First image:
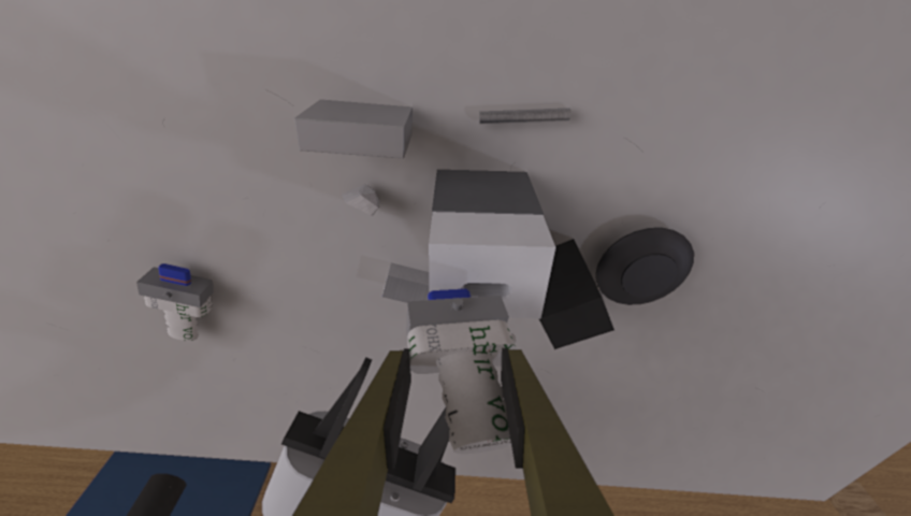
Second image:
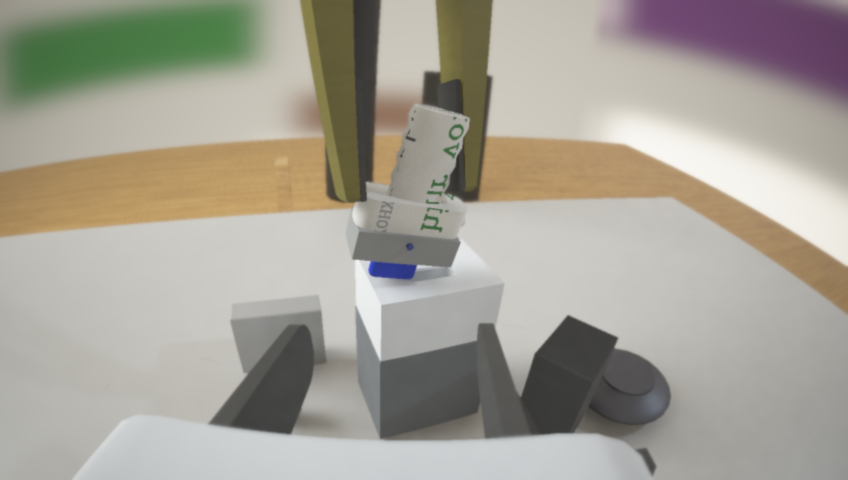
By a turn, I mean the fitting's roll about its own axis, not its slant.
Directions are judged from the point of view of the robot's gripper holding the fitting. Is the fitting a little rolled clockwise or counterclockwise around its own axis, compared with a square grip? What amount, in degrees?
clockwise, 7°

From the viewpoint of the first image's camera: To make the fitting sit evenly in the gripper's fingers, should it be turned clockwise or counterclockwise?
counterclockwise

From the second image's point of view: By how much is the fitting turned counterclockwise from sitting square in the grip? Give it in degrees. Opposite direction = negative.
-7
